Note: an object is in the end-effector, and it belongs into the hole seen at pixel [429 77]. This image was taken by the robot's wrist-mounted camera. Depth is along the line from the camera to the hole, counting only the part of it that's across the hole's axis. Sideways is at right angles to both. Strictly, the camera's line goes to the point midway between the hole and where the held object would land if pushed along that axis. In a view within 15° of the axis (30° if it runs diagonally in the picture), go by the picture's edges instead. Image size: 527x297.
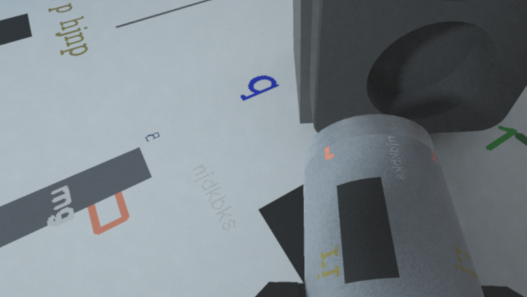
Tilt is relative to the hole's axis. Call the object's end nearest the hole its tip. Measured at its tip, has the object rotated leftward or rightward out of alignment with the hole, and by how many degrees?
Rightward, 3°
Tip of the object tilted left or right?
Right
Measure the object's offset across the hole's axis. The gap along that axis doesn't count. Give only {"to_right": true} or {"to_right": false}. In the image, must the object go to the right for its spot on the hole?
{"to_right": true}
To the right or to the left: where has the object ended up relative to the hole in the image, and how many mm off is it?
To the left, 18.2 mm
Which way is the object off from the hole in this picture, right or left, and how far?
Left, 18.2 mm
